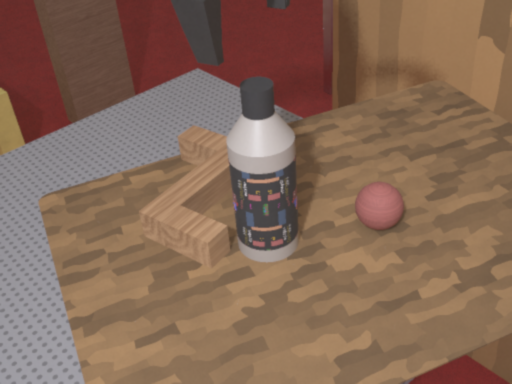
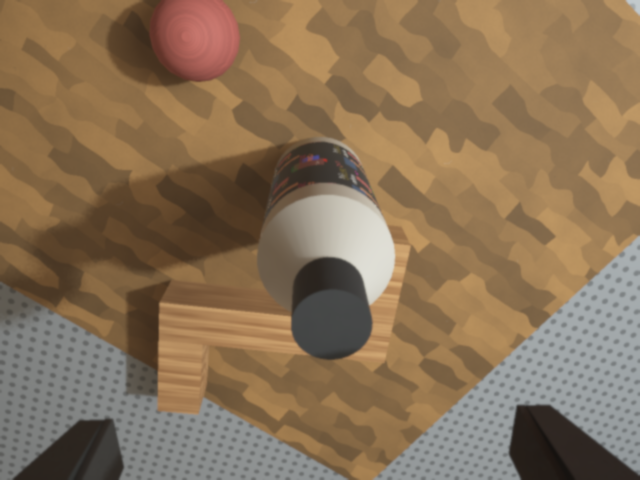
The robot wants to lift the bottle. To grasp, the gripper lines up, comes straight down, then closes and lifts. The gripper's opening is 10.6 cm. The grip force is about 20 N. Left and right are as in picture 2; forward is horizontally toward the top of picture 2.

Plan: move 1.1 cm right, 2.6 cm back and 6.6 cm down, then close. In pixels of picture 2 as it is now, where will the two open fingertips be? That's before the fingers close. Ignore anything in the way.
[212, 369] and [468, 360]

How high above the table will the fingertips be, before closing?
14.9 cm

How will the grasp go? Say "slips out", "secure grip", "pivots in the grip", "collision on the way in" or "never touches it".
never touches it
